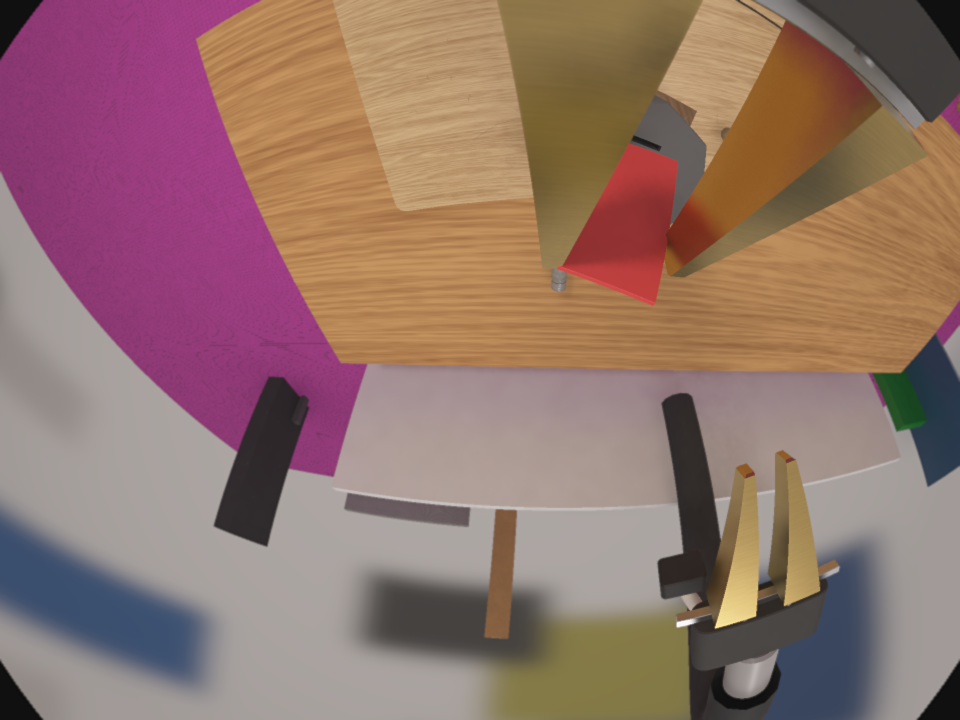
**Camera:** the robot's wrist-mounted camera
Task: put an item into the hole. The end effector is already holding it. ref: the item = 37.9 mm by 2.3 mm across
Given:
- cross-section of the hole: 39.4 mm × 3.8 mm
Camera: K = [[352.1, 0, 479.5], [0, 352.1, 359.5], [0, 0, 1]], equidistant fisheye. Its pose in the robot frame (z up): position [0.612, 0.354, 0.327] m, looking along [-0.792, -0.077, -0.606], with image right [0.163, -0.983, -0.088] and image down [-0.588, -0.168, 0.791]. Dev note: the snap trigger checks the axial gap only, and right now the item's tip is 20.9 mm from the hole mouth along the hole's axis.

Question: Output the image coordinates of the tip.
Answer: (643,150)
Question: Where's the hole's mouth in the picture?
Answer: (631,137)
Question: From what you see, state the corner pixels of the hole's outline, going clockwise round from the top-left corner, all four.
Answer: (600,123), (661,146), (659,151), (598,129)
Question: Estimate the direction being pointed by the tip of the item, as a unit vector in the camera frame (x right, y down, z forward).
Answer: [0.42, -0.86, 0.29]
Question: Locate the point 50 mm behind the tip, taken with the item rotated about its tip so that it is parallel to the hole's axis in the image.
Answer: (677,189)
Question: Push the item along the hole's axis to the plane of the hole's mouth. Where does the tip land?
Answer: (633,138)
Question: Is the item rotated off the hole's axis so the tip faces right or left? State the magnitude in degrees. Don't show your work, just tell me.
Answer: right, 20 deg
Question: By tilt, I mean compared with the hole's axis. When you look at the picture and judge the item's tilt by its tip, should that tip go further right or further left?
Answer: The tip should go further left.
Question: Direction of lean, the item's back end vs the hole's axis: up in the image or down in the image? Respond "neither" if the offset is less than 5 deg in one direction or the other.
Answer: down
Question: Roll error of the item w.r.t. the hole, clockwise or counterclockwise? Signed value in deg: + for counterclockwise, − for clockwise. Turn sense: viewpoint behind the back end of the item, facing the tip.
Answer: 10
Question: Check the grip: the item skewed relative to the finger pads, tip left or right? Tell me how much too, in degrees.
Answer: right, 25 deg
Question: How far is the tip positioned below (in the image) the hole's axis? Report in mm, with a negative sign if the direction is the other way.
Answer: 0.5
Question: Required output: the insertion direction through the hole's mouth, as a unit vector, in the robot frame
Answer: [0.00, 0.00, -1.00]
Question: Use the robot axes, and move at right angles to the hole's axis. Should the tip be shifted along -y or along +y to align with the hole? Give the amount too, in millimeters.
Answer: +y, 1.4 mm
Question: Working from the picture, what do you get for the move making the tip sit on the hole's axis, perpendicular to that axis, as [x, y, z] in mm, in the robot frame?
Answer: [0.3, 1.4, 0.0]
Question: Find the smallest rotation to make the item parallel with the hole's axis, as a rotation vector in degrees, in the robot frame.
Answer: [17, 21, 0]
